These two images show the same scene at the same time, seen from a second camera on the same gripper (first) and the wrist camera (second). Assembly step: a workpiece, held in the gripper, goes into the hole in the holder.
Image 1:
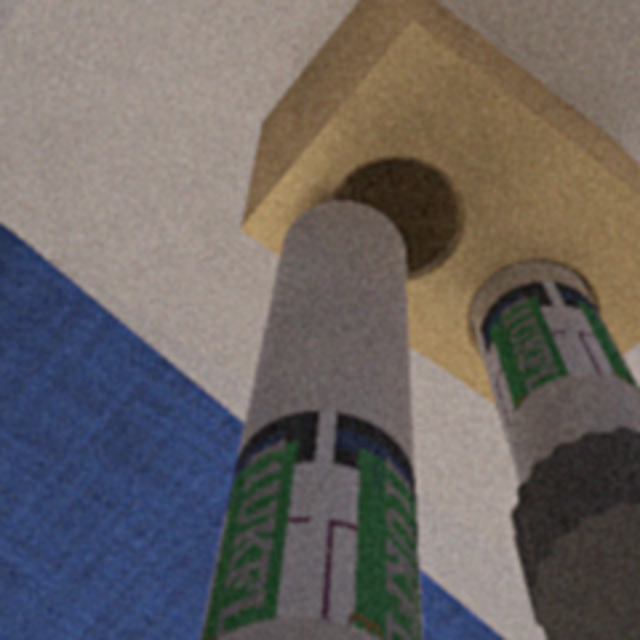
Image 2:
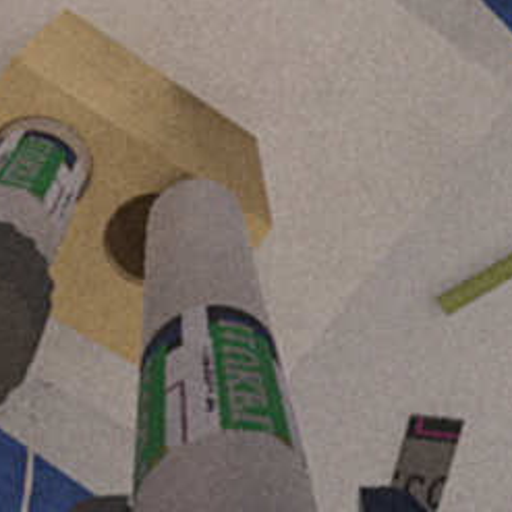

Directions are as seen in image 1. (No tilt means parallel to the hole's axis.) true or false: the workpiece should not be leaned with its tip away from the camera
false
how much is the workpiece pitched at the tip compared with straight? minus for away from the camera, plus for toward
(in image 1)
+3°
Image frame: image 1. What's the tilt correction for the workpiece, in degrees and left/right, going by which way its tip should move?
4° left
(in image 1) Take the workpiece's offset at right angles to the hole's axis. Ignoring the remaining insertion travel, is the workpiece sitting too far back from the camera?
Yes.
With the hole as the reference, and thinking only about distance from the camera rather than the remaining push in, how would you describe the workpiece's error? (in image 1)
Further from the camera than the target
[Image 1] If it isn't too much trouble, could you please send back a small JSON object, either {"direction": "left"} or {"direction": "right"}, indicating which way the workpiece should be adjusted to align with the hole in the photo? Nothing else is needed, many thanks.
{"direction": "right"}
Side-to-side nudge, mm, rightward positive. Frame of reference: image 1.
9 mm
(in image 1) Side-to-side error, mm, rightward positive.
-9 mm
